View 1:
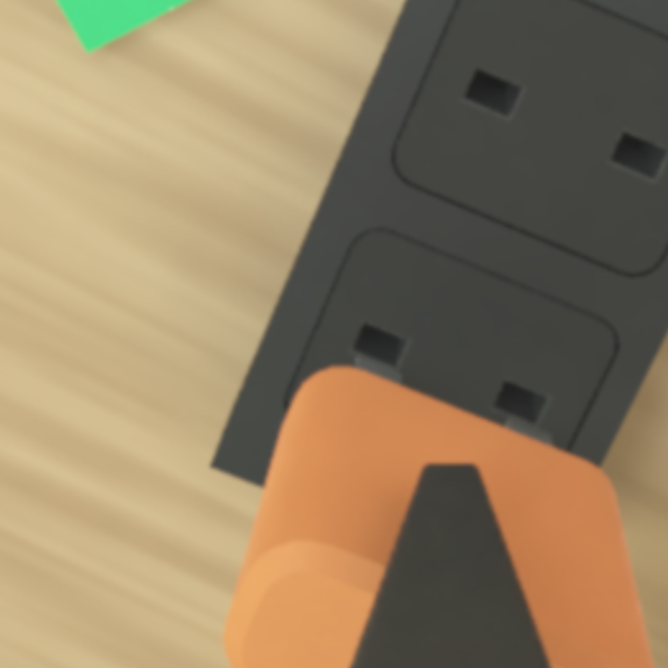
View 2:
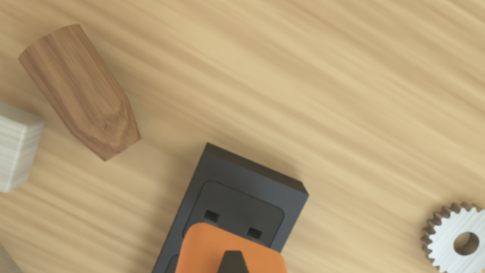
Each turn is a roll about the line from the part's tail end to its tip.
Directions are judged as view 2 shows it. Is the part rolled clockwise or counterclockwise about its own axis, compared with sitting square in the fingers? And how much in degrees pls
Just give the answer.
23.4° clockwise
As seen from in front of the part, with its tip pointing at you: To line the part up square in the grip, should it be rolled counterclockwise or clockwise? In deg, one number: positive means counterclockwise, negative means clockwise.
-23.4
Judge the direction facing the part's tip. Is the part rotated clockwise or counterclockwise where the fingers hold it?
Counterclockwise
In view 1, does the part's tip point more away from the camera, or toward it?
Away
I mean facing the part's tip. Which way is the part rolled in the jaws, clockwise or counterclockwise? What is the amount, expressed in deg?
23.4° counterclockwise
